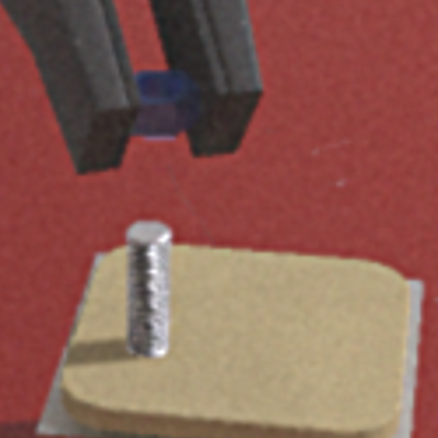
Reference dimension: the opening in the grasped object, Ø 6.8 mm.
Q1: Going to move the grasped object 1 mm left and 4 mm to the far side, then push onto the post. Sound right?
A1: Not yet. Tilt the grasped object's rear end 3° right, pivoting on its lower end. Then make that move, and push it straight on.

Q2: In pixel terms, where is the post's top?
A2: [148, 231]

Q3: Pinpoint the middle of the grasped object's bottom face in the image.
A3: [158, 121]

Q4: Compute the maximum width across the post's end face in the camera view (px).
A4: 42

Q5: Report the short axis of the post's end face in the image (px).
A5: 21

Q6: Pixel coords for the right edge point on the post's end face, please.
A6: [169, 231]

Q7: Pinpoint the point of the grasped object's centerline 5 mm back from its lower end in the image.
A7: [156, 86]

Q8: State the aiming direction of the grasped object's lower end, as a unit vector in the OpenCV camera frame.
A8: [0.05, 0.87, 0.50]

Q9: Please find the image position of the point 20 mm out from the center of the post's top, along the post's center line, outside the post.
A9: [149, 99]

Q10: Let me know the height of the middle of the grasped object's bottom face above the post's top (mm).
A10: 19

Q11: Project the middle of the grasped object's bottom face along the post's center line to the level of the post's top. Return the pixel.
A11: [157, 246]

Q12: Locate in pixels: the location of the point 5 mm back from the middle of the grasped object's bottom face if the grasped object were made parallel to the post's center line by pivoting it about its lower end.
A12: [158, 86]

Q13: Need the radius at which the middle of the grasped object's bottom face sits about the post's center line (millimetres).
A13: 4
